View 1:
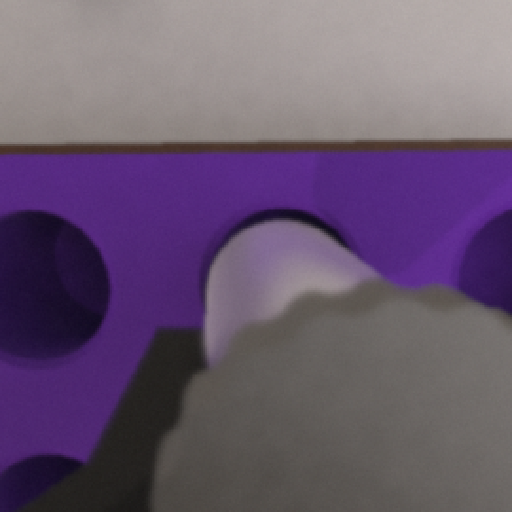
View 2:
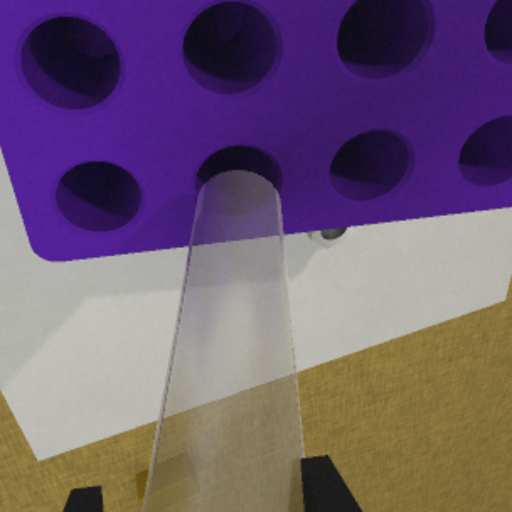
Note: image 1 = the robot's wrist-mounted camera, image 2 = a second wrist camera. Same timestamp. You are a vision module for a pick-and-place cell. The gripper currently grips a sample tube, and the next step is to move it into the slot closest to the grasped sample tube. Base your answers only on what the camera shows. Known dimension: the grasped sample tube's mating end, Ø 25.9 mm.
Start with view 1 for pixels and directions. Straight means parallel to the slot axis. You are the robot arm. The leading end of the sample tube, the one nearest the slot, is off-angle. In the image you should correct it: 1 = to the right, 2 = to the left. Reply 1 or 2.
1

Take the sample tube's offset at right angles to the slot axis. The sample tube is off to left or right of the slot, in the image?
Right

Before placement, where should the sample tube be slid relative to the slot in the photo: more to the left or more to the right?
It should be slid more to the left.
